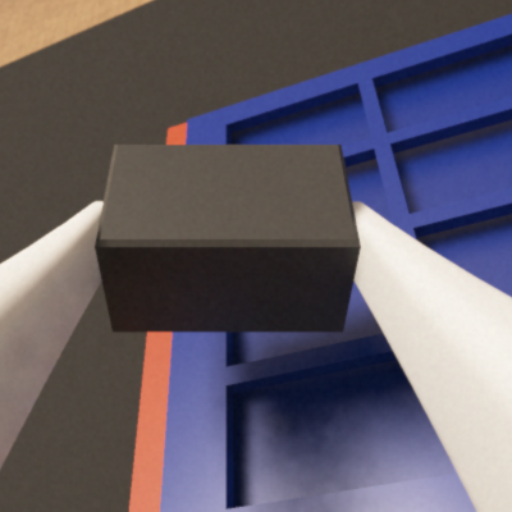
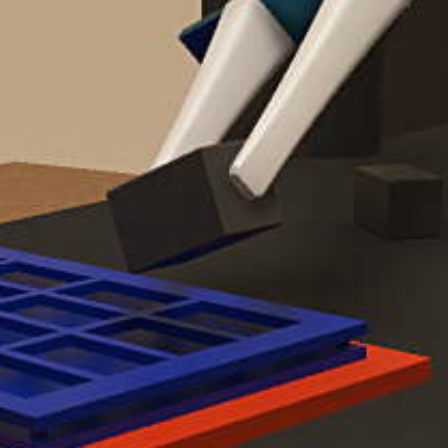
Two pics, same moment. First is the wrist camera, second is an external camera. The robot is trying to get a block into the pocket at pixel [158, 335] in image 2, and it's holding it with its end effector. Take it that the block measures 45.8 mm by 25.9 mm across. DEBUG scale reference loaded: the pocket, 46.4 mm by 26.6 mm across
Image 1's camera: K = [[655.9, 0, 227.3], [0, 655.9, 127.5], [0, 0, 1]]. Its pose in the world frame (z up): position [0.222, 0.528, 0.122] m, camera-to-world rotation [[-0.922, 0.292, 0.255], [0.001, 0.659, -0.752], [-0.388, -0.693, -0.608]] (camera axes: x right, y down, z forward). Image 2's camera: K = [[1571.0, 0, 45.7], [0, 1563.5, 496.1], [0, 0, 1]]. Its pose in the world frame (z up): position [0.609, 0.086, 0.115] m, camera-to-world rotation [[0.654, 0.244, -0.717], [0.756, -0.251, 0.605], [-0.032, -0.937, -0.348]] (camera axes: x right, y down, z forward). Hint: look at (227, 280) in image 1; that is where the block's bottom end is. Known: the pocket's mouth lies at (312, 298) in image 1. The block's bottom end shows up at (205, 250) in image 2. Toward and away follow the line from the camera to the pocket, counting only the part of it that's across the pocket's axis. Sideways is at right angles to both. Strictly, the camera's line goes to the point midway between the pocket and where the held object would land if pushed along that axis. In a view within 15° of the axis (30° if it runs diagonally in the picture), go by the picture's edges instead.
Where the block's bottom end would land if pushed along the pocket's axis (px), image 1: (272, 343)
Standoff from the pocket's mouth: 27.7 mm
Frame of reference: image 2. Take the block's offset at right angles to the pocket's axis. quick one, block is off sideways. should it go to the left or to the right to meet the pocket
to the left
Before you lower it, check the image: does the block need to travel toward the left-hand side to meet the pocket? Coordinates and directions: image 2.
Yes
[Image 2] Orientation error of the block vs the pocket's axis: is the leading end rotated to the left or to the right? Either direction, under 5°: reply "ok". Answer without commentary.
Right
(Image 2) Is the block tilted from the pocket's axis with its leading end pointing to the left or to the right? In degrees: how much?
Right, 16.2°
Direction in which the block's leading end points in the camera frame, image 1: [0.00, 0.75, 0.66]
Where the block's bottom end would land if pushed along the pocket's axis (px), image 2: (204, 335)
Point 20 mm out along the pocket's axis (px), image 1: (285, 251)
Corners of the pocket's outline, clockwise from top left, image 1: (225, 275), (394, 232), (417, 325), (225, 367)
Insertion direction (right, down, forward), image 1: [0.39, 0.69, 0.61]
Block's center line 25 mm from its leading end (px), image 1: (227, 200)
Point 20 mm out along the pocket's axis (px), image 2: (158, 274)
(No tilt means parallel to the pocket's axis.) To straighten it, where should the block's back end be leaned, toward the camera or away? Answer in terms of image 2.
It should be leaned toward the camera.
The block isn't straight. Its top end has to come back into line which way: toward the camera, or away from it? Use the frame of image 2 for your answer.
toward
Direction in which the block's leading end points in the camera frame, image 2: [0.29, 0.96, 0.05]
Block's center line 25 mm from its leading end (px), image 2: (182, 174)
